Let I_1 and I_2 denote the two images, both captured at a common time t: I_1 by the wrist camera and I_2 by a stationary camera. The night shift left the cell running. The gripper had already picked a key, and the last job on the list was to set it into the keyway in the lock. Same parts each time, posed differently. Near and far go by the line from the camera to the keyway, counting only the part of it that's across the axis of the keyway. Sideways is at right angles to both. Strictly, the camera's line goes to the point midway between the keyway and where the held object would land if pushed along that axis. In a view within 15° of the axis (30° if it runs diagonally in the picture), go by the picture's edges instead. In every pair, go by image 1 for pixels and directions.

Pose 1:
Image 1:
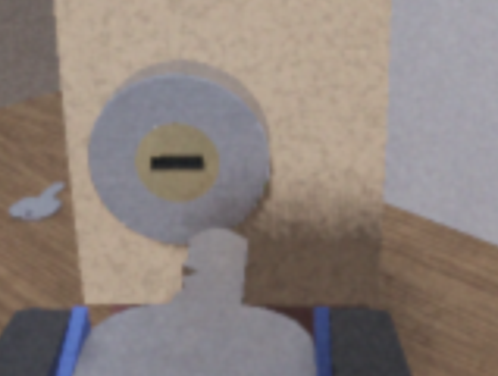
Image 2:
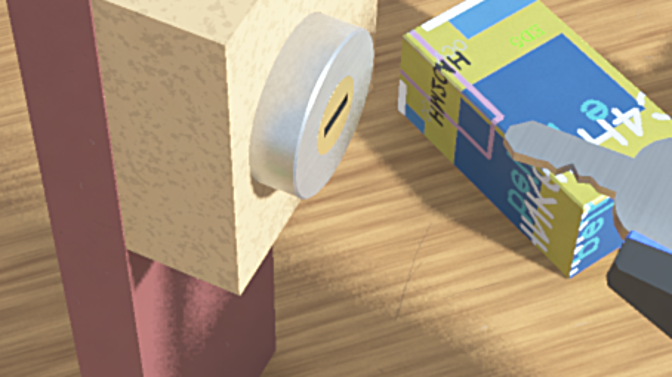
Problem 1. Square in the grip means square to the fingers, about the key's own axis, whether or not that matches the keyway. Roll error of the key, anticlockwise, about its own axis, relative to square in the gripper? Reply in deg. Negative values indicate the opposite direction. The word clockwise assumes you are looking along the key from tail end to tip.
-2

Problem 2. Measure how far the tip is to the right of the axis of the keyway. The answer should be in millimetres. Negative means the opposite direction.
9

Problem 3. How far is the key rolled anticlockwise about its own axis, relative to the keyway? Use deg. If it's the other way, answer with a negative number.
-2

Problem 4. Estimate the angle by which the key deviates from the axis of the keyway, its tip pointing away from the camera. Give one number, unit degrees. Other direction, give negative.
0

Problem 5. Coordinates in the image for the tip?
(218, 235)

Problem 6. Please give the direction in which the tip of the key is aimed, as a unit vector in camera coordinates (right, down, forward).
[0.00, -0.47, 0.88]

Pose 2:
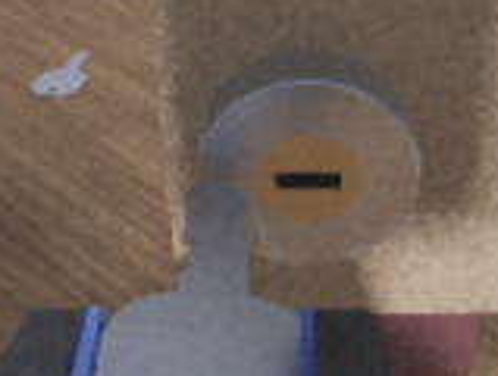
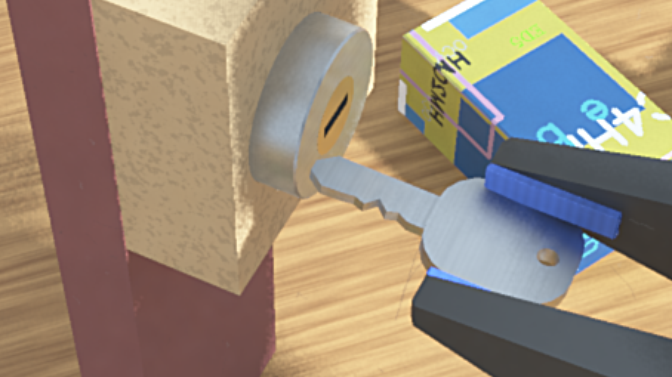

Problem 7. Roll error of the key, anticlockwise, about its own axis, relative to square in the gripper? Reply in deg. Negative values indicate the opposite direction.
-9

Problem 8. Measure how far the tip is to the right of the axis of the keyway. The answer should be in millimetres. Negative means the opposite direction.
-13

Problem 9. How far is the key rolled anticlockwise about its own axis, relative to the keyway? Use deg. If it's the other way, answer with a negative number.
-9

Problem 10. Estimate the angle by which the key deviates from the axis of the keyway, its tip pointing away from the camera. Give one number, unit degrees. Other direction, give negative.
-6

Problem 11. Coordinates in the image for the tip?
(212, 184)

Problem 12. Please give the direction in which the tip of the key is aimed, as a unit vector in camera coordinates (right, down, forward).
[-0.06, -0.71, 0.70]

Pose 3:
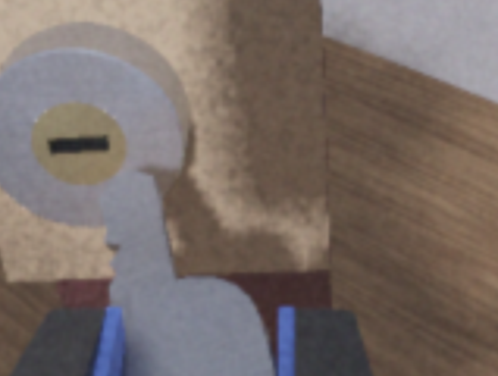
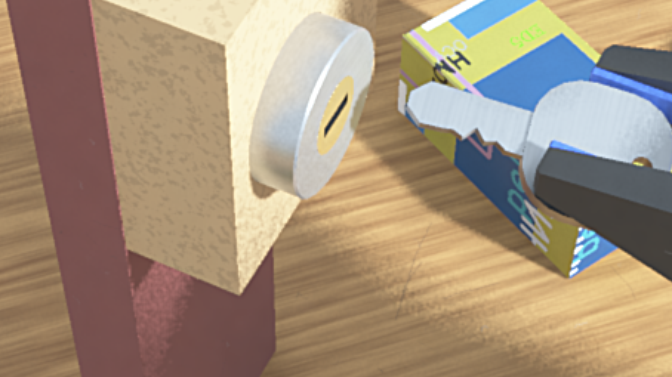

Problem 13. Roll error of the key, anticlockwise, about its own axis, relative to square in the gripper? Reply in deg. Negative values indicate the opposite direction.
17

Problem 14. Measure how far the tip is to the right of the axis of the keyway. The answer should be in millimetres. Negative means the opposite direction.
8

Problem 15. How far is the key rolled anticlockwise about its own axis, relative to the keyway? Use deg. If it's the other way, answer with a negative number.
15

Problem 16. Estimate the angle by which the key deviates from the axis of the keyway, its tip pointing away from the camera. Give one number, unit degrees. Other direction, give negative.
-4

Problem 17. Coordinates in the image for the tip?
(124, 177)

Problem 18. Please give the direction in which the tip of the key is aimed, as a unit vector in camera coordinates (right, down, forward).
[-0.24, -0.74, 0.63]

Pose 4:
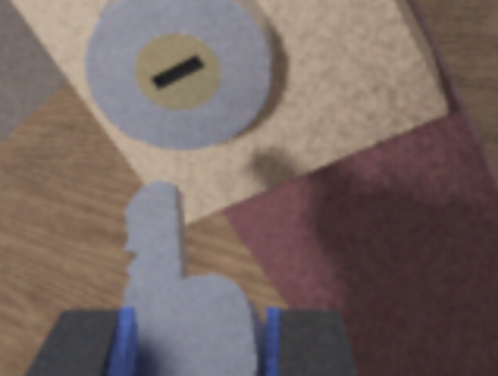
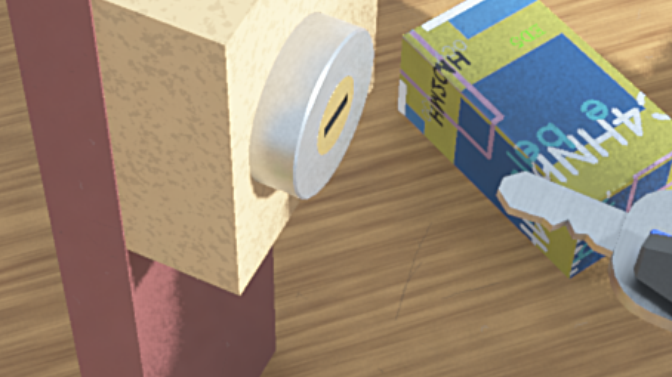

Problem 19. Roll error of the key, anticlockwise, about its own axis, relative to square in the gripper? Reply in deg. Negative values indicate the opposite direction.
29

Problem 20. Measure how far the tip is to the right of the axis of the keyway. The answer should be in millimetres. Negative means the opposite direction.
0

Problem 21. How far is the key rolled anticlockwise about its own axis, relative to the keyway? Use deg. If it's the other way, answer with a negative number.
2

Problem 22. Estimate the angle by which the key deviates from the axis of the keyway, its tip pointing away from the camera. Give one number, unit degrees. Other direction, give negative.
-3

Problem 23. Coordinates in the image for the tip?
(152, 188)

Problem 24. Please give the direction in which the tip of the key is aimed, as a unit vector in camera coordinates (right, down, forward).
[-0.13, -0.70, 0.70]
